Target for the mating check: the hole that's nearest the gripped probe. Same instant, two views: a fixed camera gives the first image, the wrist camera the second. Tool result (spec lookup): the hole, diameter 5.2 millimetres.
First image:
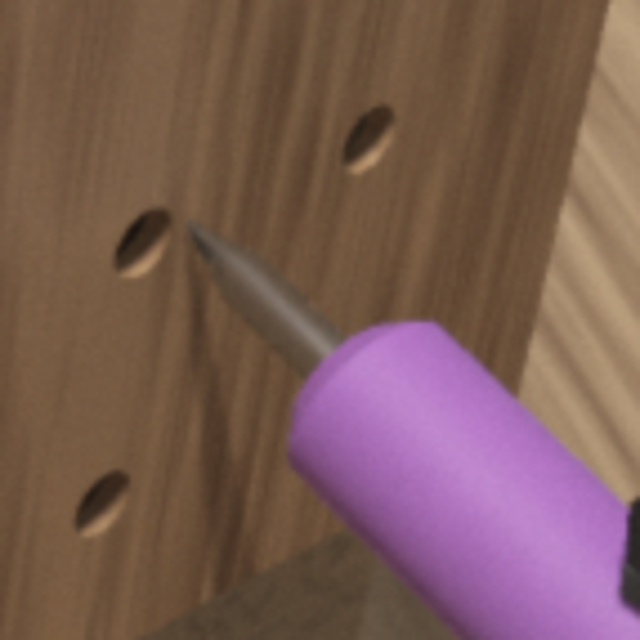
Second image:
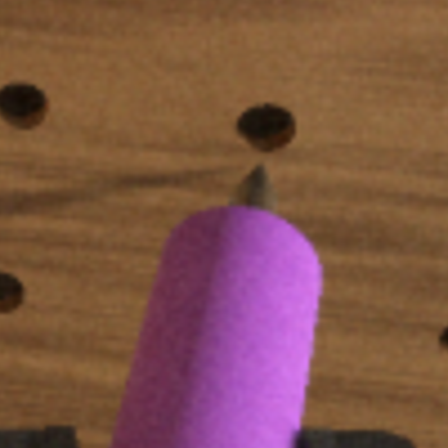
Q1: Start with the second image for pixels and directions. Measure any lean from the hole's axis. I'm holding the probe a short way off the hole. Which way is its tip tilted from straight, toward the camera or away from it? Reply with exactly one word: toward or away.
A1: away

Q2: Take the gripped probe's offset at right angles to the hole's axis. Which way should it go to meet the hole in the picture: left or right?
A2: Right

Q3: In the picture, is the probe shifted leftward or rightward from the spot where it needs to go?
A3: It's shifted leftward.

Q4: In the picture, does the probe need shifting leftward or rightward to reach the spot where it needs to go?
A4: It needs shifting rightward.

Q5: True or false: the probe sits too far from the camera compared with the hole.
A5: True

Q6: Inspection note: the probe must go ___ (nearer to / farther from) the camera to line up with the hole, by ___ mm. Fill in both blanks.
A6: Nearer to, 3.7 mm

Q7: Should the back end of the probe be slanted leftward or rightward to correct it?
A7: It should be slanted rightward.
